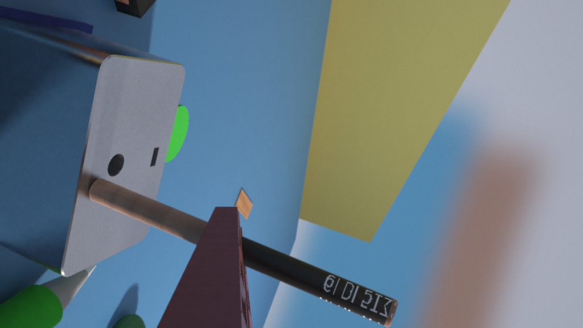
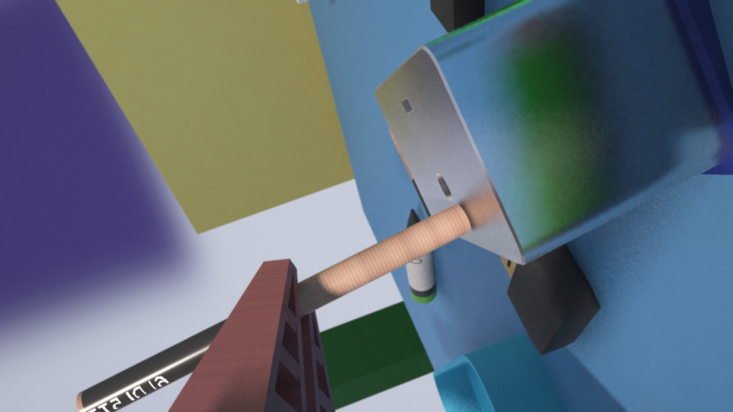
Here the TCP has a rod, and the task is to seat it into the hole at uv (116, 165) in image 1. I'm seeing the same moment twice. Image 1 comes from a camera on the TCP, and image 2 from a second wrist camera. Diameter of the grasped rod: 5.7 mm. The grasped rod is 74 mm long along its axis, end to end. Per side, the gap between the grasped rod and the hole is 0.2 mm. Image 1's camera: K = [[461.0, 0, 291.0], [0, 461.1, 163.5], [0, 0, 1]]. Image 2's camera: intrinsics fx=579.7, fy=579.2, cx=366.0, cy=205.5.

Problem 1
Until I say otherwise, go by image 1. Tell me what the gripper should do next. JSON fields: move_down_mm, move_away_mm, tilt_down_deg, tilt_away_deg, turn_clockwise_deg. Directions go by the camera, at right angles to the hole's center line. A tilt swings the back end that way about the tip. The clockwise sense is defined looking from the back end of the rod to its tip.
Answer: {"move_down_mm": -7.1, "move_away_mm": 3.2, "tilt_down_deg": 0, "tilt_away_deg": 0, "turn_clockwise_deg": 0}
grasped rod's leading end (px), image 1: (96, 188)
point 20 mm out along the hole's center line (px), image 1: (185, 192)
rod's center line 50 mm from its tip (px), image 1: (286, 268)
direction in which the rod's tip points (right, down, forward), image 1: [-0.91, -0.33, 0.24]
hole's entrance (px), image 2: (444, 187)
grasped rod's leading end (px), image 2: (464, 216)
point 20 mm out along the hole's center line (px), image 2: (349, 234)
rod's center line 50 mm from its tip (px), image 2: (212, 344)
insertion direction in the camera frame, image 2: [0.89, -0.44, 0.08]
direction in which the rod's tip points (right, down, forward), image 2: [0.89, -0.44, 0.08]
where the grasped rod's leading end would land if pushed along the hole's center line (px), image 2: (465, 216)
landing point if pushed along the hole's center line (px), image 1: (96, 188)
